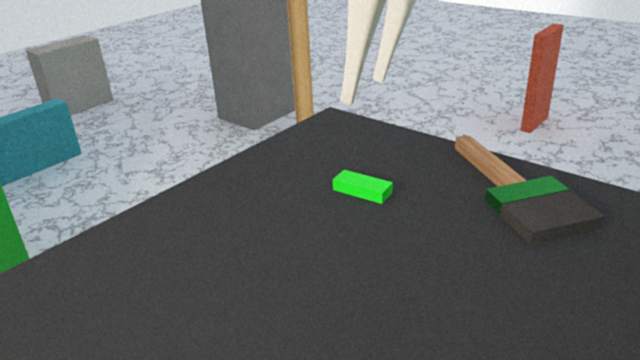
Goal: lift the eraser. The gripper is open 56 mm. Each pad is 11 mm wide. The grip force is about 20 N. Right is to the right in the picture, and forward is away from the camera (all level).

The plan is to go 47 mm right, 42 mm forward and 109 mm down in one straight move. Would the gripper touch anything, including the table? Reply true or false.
true
